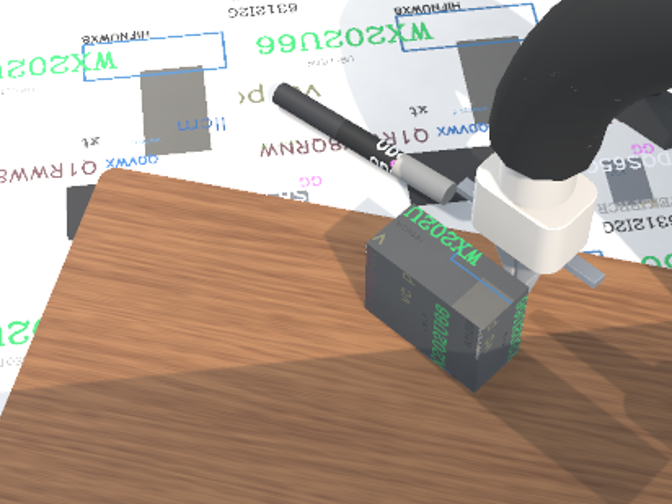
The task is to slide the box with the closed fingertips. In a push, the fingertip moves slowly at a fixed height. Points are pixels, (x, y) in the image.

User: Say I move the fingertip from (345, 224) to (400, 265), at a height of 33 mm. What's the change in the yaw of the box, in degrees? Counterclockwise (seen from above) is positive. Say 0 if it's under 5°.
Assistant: 0
